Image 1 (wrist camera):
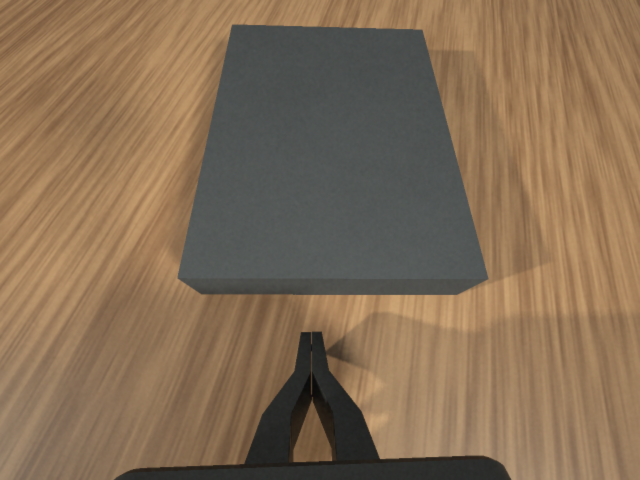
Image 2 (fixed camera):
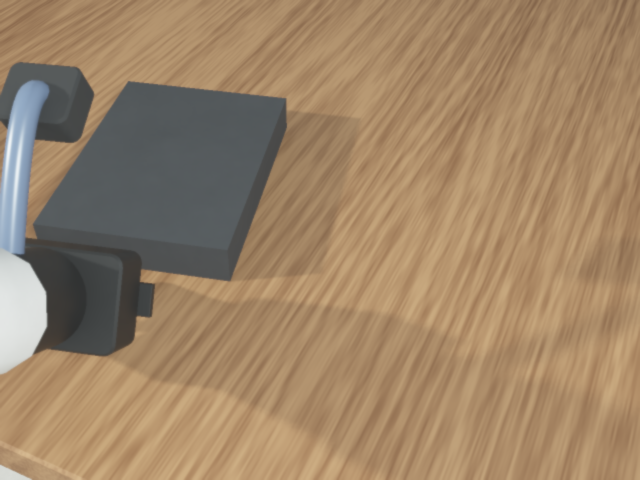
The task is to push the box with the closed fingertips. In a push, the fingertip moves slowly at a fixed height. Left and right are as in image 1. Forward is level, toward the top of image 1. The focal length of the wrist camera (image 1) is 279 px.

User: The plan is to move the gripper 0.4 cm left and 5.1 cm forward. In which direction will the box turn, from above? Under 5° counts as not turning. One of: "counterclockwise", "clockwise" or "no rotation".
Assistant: no rotation

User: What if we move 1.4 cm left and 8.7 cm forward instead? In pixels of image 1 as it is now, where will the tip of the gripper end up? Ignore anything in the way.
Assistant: (289, 190)
